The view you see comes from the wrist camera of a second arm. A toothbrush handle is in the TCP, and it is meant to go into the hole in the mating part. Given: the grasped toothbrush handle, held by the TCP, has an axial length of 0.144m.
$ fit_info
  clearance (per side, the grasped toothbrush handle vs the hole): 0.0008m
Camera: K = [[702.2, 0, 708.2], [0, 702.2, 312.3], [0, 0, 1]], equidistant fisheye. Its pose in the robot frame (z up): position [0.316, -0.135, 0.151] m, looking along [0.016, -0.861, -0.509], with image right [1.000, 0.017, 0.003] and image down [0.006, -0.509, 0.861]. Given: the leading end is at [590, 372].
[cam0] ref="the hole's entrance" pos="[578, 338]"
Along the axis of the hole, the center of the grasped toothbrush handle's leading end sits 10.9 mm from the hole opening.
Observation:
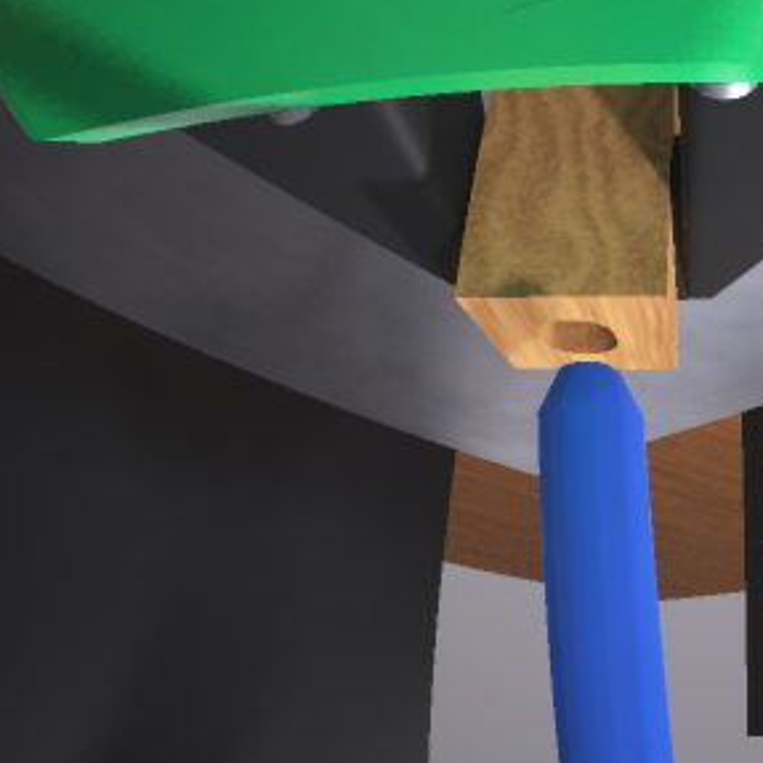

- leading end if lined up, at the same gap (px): [573, 425]
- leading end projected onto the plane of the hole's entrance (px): [597, 260]
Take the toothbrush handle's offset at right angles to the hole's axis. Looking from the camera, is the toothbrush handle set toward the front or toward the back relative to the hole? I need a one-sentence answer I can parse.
It is set toward the front.
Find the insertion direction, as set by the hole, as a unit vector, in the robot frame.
[0.00, 0.16, -0.99]
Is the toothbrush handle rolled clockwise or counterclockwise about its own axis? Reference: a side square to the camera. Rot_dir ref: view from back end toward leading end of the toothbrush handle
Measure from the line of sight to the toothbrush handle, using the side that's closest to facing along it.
counterclockwise
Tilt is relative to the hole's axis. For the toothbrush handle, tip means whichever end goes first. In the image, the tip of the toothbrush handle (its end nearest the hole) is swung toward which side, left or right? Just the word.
left
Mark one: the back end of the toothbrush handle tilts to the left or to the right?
right
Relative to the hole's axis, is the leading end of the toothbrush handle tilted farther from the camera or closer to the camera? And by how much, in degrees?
3° farther
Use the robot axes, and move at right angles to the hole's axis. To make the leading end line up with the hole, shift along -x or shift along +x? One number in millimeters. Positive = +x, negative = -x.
-5.2
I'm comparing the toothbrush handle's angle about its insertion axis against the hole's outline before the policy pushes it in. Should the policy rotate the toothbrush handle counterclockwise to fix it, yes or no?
No.
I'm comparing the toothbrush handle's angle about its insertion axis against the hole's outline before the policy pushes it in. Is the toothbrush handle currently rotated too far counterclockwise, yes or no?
Yes.
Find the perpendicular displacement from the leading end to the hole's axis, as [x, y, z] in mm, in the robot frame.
[-5.2, -21.6, -3.4]
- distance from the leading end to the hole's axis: 22.5 mm
